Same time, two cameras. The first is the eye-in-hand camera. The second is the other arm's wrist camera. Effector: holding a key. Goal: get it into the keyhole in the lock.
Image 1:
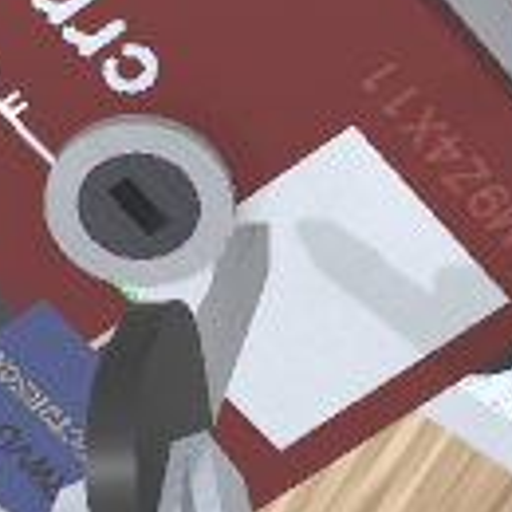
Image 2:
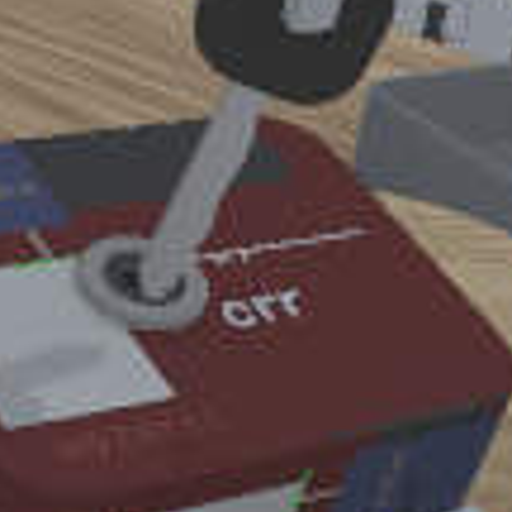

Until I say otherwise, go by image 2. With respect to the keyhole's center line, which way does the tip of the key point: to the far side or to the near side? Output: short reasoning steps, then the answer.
If it were straight, the key would be seen about 54° from end-on
It's seen about 61° from end-on
Its back end leans 61 - 54 = 7° to the far side, so its tip points to the near side
Answer: near side
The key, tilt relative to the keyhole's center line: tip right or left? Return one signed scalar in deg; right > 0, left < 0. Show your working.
Tip at [150, 294]
30 mm back along its center line: [246, 105]
If it were straight, that would be at [207, 103]
The difference has a component of 38.0 px right
At about 8.07 px/mm, that's 38.0 / 8.07 = 4.7 mm
Its back end leans asin(4.7 / 30) = 9° that way, so its tip points left
Answer: -9
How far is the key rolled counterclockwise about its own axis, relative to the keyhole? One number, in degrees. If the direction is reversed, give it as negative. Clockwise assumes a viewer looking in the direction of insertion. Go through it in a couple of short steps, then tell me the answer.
Across its tip, its midline runs from [144, 291] to [157, 296]
Matched to the keyhole, that would run from [145, 293] to [156, 294]
So it's rolled about 31° clockwise
Answer: -31
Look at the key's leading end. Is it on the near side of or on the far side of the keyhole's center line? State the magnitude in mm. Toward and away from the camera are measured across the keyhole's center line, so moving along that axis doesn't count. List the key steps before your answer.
Image 2: tip at [150, 294], keyhole at [144, 277]
Image 1: tip at [257, 231], keyhole at [138, 206]
Let g be the gap along the axis, d the offset away from image 2's camera, and s the offset to the right in image 2
s ≈ 1.5 mm
In image 2 it looks -1.8 mm out along the axis: 0.81 g + 0.59 d = -1.8
In image 1 it looks 11.3 mm across the axis (right is positive): -0.98 d - 0.19 s = 11.3
Solving: g = 6.4 mm, d = -11.8 mm
Answer: near side, 11.8 mm
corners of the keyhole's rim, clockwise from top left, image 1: [105, 191], [127, 175], [171, 221], [149, 237]
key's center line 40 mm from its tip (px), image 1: [170, 450]
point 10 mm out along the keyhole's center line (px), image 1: [127, 264]
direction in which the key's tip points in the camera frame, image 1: [0.14, -0.20, 0.97]
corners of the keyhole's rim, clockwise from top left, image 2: [119, 274], [159, 268], [169, 280], [129, 287]
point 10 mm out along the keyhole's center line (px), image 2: [161, 219]
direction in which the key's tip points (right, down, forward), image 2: [-0.36, 0.81, 0.47]
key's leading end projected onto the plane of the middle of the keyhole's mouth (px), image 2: [139, 330]
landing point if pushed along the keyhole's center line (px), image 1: [260, 196]
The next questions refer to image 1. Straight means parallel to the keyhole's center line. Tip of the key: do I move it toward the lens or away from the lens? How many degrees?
Toward the lens, 8°
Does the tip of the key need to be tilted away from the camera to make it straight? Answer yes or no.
no
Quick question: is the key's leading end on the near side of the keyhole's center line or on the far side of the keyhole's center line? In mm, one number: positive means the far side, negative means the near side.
-3.0
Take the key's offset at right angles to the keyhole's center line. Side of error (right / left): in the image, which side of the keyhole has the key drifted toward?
Right
